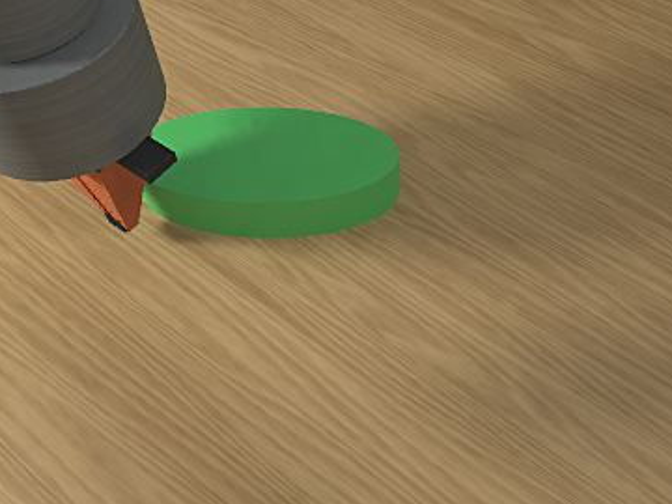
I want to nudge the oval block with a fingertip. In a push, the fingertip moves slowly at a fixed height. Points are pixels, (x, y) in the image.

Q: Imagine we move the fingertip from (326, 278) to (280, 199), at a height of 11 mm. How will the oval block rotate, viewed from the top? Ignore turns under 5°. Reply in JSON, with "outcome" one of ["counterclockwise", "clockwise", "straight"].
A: {"outcome": "straight"}
